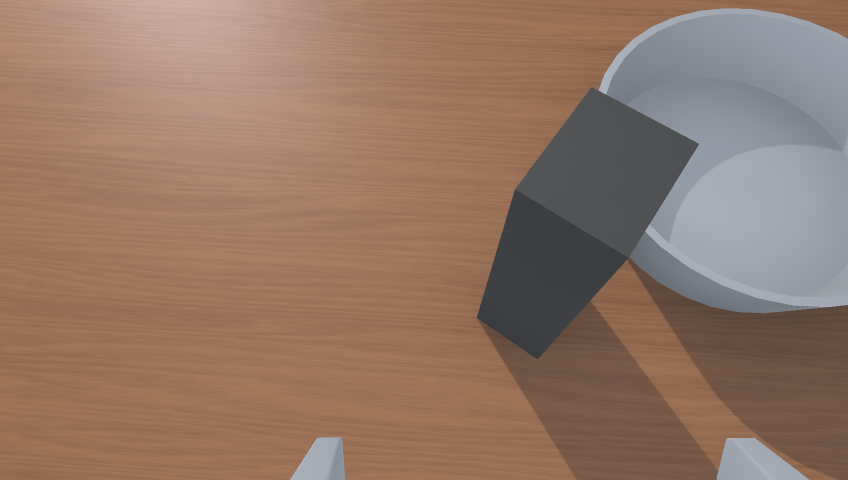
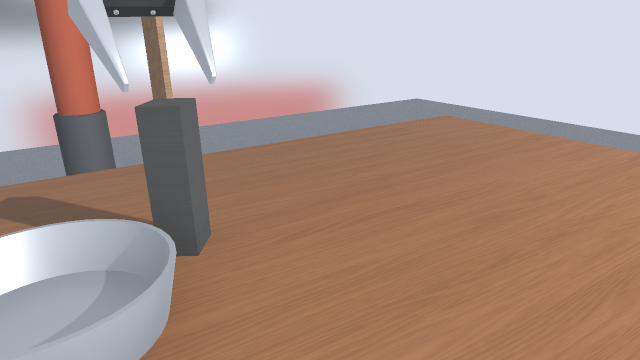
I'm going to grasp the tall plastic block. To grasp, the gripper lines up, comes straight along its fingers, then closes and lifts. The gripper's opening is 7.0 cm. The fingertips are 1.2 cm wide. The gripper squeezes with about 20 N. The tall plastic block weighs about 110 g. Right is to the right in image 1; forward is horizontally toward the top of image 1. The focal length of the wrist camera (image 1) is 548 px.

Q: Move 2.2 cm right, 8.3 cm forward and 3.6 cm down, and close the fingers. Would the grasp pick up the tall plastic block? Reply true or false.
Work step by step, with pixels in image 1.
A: Open fingertips: (447, 172) and (676, 171)
Their height above the table: 8.1 cm
Way in: clear.
The fingers overlap it by 5.0 cm from their tips.
Width at the pads: 4.6 cm
Once gripped, the pads press on it head-on.
Weight: about 110 g
Center of mass: (558, 253)
The pads can hold that.
Answer: true
